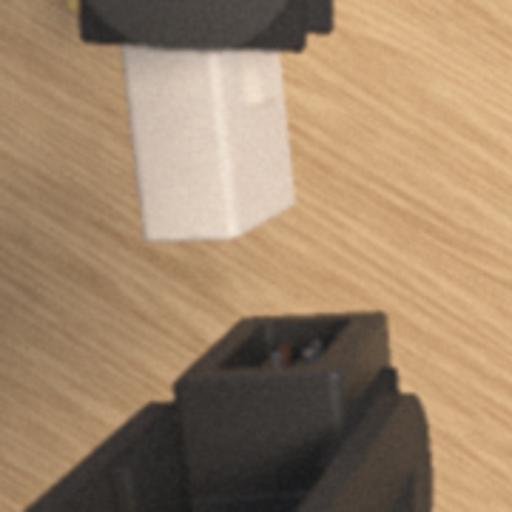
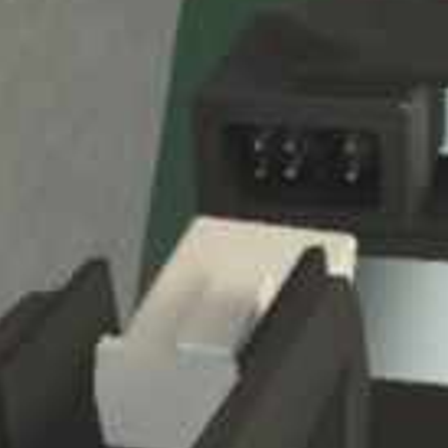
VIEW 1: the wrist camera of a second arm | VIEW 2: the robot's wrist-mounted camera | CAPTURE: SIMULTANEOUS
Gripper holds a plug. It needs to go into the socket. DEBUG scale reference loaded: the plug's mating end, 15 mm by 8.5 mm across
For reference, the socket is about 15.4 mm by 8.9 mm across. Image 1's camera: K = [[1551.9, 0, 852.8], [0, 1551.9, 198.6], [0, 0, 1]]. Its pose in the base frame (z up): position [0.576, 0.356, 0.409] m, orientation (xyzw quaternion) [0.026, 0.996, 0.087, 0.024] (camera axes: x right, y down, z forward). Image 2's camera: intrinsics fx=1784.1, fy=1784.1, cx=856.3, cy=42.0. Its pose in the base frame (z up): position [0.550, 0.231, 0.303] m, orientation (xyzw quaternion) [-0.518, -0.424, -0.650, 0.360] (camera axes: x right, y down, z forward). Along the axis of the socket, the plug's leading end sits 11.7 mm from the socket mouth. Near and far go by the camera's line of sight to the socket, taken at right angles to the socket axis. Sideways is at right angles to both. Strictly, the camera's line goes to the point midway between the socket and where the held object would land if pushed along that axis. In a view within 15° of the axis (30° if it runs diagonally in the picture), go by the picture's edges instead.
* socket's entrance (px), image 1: (286,342)
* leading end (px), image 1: (223,223)
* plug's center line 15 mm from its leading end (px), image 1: (205,61)
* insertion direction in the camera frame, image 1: [0.02, 0.98, 0.20]
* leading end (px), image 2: (272,264)
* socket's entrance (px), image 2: (301,167)
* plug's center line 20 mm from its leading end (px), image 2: (214,378)
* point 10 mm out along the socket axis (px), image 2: (277,211)
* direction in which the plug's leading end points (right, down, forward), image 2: [-0.06, -0.36, 0.93]
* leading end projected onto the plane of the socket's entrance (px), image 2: (300,209)
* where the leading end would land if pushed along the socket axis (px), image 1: (236,344)

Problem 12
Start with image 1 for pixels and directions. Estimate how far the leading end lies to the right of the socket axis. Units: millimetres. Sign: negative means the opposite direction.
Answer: -4.4

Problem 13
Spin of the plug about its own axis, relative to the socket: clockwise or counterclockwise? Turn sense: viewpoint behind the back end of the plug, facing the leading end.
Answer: clockwise

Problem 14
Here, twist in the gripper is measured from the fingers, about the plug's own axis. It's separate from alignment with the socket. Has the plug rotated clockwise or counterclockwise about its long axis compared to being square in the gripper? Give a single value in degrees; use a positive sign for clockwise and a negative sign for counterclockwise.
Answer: 12

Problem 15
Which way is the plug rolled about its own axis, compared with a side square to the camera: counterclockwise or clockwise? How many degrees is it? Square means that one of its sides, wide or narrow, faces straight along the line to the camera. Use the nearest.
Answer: clockwise, 23 deg
